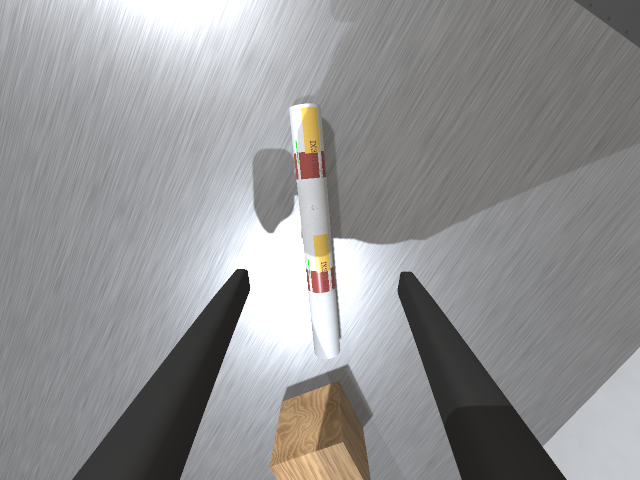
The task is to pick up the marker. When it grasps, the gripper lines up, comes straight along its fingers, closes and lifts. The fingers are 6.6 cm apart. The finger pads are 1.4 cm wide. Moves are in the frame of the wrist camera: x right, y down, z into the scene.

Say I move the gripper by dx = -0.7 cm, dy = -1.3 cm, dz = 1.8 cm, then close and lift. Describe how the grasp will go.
The fingers miss it, and close on air.

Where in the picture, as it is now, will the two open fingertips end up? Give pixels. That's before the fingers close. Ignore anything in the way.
[244, 248] and [373, 249]

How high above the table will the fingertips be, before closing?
2.4 cm

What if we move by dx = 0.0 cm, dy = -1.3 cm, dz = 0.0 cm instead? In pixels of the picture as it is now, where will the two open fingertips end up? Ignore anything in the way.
[248, 250] and [398, 252]

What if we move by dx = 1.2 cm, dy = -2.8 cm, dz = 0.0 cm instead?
[276, 216] and [426, 218]
